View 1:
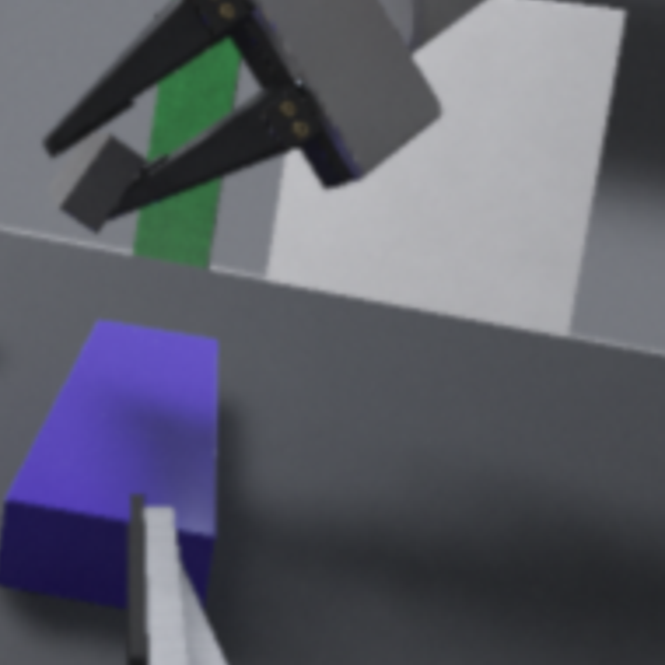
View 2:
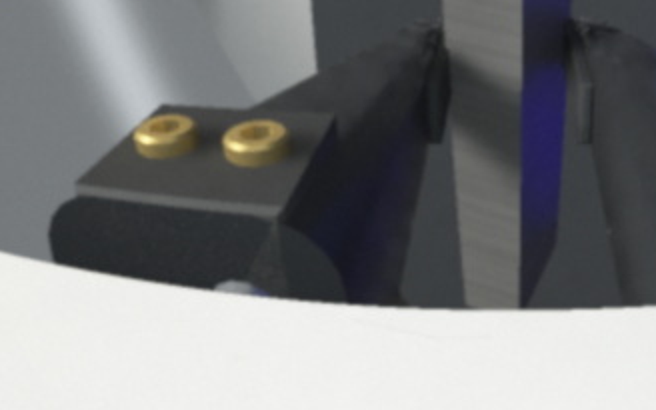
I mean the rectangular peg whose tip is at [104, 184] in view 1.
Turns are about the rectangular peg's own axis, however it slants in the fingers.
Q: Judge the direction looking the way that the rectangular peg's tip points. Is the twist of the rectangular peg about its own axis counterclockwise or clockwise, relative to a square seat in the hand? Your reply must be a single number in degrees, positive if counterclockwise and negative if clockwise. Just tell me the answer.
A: -22

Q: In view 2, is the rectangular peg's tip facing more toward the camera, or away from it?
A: Away
